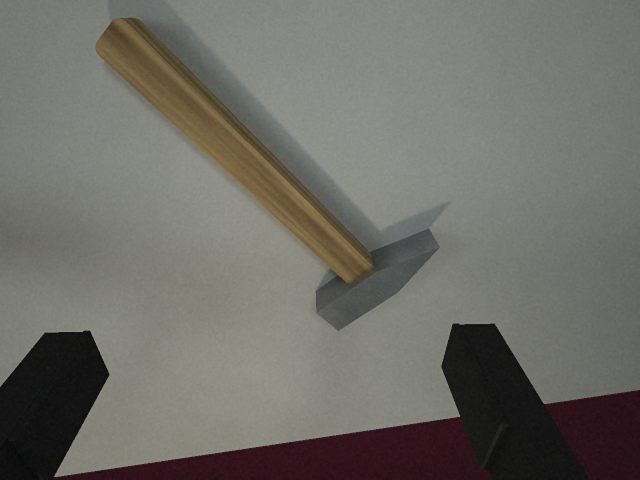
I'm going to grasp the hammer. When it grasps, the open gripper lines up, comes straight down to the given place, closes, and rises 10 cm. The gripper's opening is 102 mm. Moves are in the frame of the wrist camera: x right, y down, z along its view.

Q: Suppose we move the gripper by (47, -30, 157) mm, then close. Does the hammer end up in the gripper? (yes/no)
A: no

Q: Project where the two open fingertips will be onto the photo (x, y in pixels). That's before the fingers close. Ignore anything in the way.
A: (297, 243) and (437, 241)

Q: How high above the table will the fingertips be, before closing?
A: 16 mm

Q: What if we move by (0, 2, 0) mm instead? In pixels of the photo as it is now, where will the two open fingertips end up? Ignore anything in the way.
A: (101, 358) and (446, 350)

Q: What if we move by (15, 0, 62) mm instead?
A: (213, 311) and (433, 307)

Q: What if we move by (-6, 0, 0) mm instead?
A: (80, 352) and (426, 345)
